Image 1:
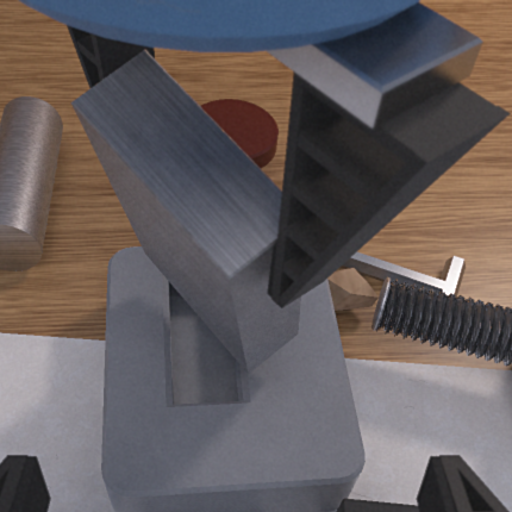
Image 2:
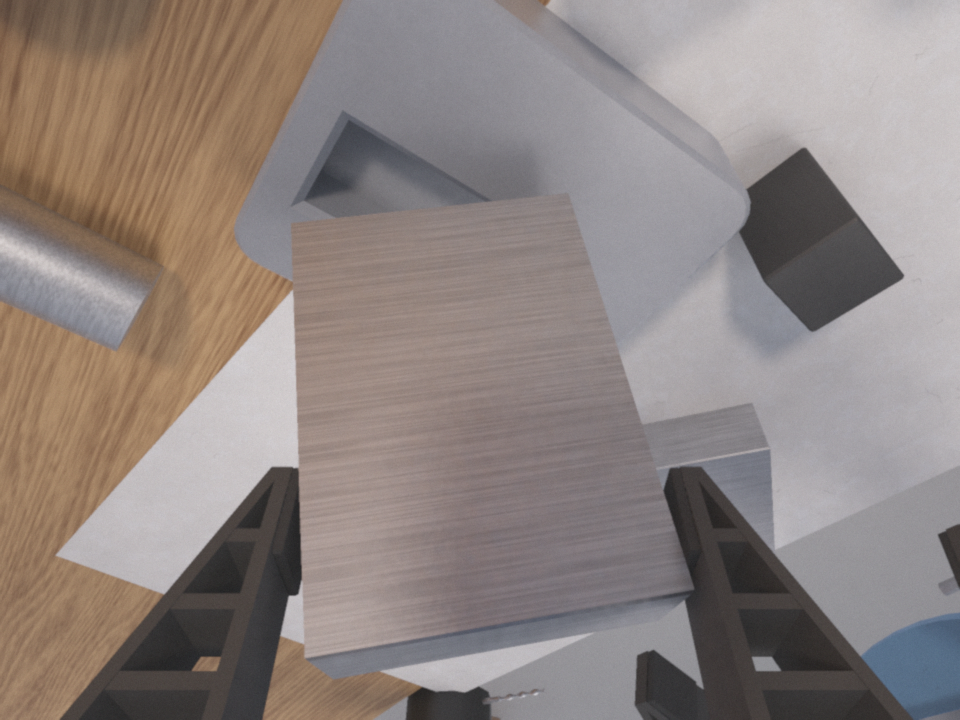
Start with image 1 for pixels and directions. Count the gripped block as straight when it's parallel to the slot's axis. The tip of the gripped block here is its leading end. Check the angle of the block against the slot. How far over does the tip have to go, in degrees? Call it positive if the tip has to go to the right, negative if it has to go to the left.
-6°
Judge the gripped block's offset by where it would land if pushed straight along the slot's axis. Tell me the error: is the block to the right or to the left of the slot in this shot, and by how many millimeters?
To the right, 5.1 millimeters
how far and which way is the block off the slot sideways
5.1 mm right
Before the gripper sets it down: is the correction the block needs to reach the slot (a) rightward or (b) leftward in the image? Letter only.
b
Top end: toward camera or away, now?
toward
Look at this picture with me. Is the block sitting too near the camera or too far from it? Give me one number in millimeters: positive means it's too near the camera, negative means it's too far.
-3.4 mm
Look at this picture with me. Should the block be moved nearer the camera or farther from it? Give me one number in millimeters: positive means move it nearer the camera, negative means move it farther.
+3.4 mm
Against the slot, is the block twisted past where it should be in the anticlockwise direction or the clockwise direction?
anticlockwise
